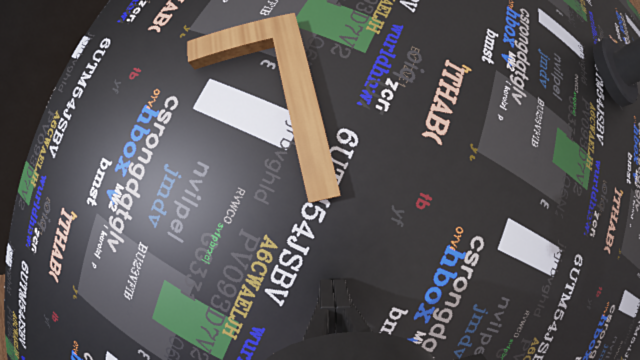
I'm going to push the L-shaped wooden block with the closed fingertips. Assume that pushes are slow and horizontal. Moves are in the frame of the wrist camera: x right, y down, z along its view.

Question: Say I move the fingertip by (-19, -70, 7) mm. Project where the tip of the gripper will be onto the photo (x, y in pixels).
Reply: (300, 178)

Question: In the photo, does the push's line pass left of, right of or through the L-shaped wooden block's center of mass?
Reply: Through it

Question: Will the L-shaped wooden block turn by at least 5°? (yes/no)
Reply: no

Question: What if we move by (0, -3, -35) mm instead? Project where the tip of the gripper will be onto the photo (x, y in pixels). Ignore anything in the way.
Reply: (335, 312)

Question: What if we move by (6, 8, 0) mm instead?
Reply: (341, 303)
